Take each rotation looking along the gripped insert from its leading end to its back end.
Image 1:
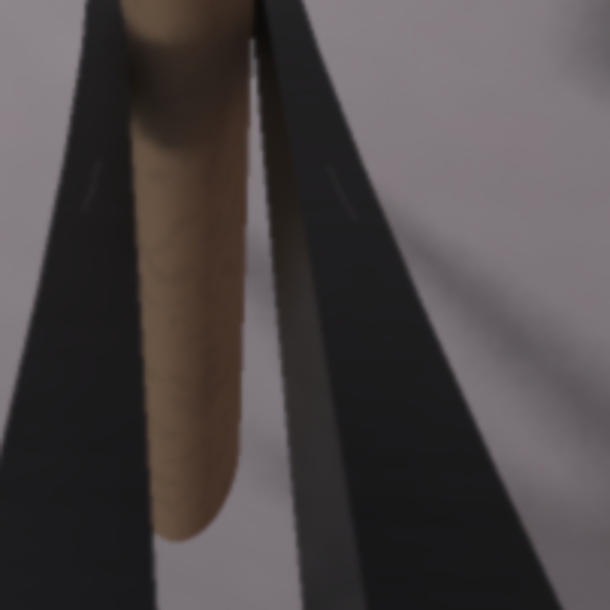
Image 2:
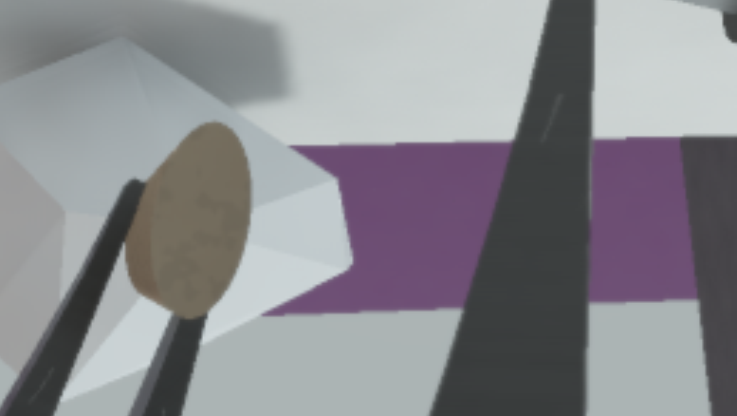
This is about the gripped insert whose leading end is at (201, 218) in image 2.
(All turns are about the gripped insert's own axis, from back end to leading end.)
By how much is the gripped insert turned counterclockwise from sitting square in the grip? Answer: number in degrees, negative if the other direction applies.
14

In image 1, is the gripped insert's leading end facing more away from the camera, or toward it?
away
